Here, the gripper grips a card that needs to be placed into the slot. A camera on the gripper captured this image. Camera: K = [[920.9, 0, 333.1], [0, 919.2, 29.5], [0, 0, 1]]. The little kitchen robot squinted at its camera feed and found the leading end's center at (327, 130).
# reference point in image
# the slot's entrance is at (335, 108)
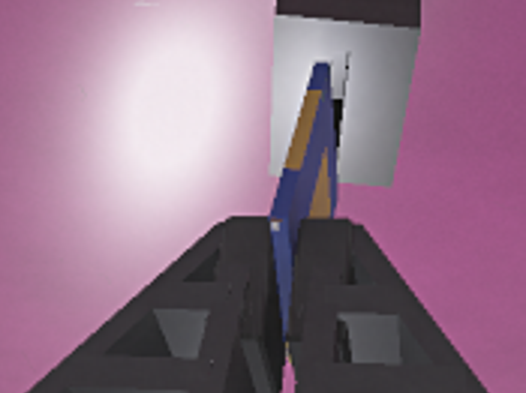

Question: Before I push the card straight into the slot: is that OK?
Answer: Not yet. Swing the card's rear end 4.9° to the right and 12.7° further from the camera, pivoting on its leading end. Twist it 8.5° clockwise, as seen from its rear end. Move the card 0.8 mm to the right. Then guide it straight in.
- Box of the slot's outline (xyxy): [322, 50, 349, 159]
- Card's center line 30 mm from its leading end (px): (290, 282)
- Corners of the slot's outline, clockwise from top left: (332, 50), (349, 52), (337, 159), (322, 158)
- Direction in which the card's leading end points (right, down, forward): [0.14, -0.51, 0.85]
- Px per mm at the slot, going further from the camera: 4.4
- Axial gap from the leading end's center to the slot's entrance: 4.0 mm
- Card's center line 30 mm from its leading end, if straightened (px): (308, 318)
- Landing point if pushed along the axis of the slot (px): (329, 109)
